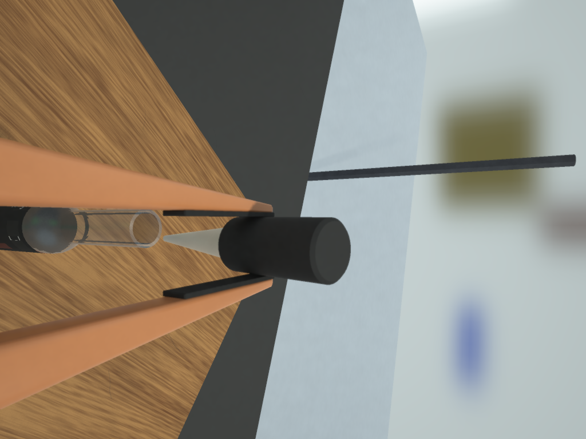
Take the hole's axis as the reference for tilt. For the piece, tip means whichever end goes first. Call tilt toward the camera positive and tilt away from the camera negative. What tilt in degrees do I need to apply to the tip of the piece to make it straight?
+11.4°
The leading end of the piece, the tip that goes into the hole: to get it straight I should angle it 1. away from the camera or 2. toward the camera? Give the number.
2
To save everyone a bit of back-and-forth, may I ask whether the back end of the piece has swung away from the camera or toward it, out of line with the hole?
Toward
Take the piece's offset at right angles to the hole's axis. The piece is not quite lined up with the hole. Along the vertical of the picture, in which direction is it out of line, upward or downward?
Downward
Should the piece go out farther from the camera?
No
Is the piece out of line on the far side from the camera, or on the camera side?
On the far side from the camera, 6.8 mm.
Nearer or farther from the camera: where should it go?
nearer
